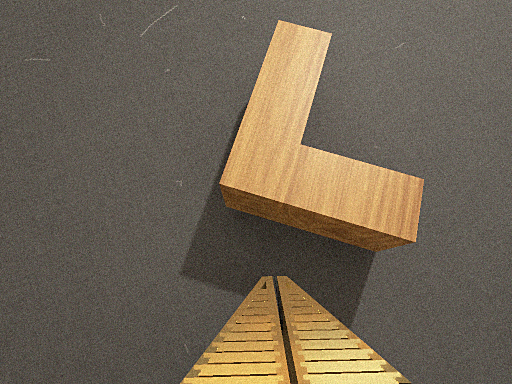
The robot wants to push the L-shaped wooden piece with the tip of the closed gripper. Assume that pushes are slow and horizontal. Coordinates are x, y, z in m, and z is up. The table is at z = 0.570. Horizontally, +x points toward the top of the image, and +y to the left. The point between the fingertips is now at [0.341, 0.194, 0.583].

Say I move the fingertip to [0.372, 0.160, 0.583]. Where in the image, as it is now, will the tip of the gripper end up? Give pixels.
[350, 208]

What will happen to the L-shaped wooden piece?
It slides, and turns counterclockwise by about 15° (seen from above).

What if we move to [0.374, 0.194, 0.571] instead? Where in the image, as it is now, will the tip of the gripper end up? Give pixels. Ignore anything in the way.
[270, 209]
